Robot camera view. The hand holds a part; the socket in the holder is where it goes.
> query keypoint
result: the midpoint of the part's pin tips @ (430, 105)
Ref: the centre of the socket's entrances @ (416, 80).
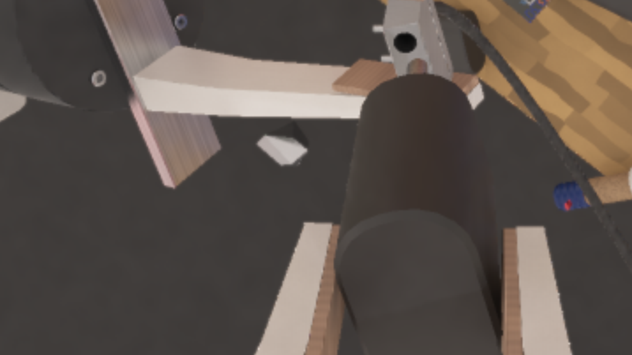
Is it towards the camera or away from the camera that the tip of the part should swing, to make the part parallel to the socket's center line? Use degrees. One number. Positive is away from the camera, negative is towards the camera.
-2
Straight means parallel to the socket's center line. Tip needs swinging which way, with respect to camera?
Toward the camera.
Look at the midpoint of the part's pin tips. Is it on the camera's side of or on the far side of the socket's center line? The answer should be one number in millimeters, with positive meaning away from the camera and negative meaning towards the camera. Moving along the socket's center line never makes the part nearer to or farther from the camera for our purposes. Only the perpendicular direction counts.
1
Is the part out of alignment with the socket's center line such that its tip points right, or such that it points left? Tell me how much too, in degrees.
left, 1°
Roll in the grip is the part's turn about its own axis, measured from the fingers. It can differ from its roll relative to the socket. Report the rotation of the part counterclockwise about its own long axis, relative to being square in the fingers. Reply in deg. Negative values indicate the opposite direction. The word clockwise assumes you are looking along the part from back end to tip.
15
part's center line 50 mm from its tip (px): (422, 258)
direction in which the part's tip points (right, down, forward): [0.00, -0.39, 0.92]
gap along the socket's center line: 9 mm
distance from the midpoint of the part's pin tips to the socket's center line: 3 mm
